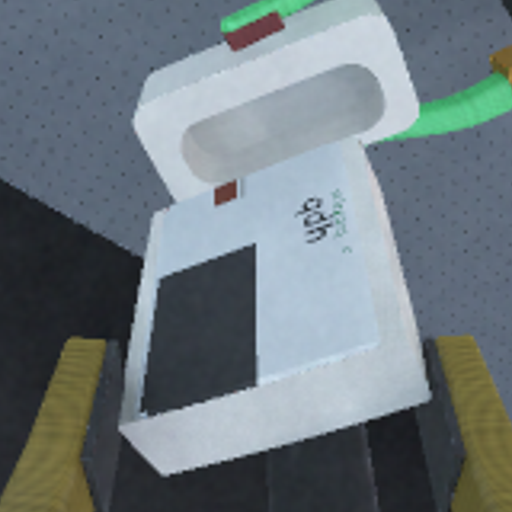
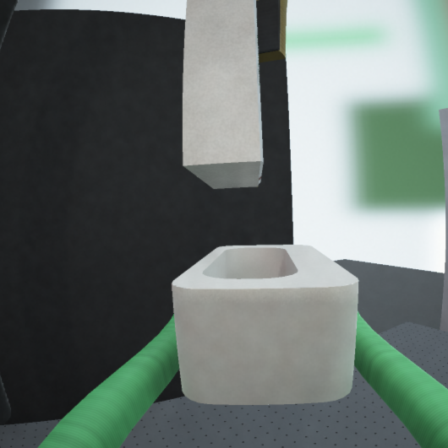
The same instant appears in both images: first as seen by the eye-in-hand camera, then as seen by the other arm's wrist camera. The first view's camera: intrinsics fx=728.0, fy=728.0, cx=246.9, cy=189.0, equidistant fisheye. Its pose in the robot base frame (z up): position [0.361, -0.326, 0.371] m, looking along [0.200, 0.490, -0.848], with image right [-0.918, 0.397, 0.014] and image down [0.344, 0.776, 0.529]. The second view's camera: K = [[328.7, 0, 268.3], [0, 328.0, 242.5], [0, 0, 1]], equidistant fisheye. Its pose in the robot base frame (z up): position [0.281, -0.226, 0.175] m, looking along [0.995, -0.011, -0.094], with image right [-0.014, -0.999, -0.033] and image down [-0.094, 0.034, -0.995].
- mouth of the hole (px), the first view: [282, 126]
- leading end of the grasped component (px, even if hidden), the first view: [264, 201]
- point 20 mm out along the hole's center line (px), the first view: [285, 155]
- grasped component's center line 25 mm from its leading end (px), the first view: [266, 253]
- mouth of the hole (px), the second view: [253, 258]
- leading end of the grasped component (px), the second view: [230, 178]
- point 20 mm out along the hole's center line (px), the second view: [252, 198]
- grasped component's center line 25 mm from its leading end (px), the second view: [228, 114]
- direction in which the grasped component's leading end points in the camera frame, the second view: [0.05, 1.00, 0.07]
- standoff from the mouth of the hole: 28 mm
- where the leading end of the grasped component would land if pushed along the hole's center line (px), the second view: [232, 254]
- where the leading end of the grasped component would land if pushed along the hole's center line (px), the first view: [262, 157]
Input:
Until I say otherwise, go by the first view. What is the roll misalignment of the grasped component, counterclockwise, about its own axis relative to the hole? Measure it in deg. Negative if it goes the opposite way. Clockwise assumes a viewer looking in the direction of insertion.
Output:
2
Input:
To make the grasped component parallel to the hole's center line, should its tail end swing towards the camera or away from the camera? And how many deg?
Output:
towards, 2°
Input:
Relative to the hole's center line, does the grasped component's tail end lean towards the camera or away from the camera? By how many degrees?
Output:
away, 2°
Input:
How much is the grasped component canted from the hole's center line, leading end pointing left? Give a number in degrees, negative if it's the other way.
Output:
-1
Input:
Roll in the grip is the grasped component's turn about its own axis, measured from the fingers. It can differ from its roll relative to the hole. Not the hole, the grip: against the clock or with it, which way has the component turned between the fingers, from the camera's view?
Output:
against
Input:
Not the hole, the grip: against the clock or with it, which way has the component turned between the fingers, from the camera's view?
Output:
against
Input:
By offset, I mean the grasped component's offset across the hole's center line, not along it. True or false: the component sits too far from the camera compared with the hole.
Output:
True
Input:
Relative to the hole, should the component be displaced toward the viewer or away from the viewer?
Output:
Toward the viewer
